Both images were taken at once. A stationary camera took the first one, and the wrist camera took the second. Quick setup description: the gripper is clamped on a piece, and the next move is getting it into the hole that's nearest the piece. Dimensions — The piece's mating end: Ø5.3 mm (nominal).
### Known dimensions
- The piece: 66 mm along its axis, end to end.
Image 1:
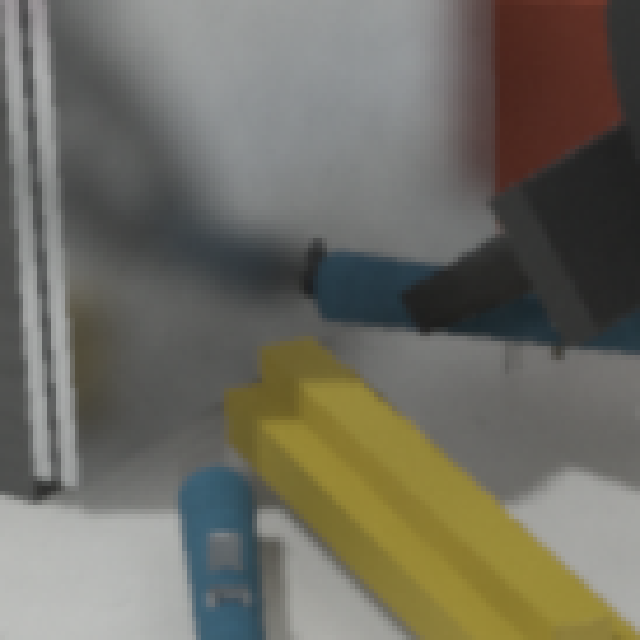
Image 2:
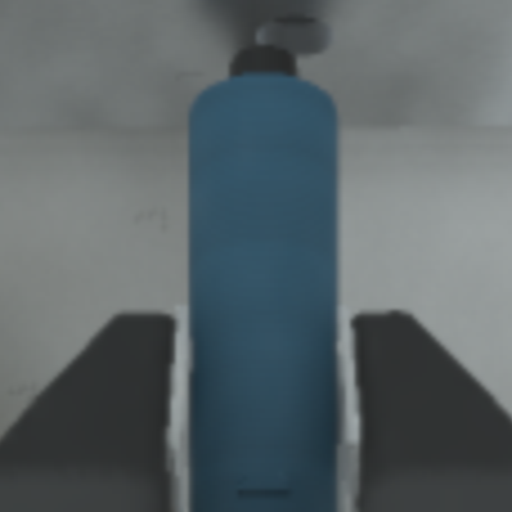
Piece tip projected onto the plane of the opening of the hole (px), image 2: (263, 59)
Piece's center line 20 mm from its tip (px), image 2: (263, 290)
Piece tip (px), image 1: (309, 282)
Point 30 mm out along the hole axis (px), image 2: (301, 410)
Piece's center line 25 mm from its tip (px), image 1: (443, 299)
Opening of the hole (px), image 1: (315, 256)
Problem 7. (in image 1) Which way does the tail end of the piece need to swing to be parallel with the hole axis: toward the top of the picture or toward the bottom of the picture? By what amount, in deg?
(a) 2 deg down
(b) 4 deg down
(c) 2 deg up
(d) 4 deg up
b
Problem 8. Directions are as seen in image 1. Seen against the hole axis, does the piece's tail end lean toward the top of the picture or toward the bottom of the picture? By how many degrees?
Up, 4 deg
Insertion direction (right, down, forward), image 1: [-0.83, -0.24, 0.51]
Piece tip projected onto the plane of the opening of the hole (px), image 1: (307, 282)
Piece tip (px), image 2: (263, 63)
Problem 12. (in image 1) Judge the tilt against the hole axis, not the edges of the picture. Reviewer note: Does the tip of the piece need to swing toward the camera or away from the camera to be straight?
The tip needs to swing 2° toward the camera.
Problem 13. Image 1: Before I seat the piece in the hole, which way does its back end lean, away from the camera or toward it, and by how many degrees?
Toward the camera, by 2 degrees.
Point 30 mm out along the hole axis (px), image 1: (478, 292)
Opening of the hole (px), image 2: (296, 37)
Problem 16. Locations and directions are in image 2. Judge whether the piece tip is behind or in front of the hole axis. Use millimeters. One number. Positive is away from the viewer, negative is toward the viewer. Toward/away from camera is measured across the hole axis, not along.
3
